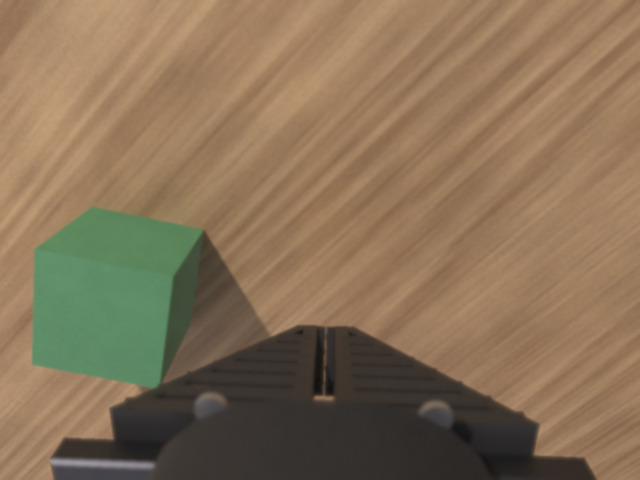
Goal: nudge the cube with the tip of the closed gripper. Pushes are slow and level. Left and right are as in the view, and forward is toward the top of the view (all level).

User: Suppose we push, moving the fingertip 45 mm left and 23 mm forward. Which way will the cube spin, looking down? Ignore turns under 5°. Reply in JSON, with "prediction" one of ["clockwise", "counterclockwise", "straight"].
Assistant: {"prediction": "counterclockwise"}

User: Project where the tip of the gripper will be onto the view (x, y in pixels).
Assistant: (136, 247)

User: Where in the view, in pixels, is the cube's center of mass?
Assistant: (123, 292)

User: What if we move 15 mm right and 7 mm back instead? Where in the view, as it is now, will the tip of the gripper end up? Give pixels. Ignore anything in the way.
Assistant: (385, 359)

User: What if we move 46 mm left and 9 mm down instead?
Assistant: (155, 314)
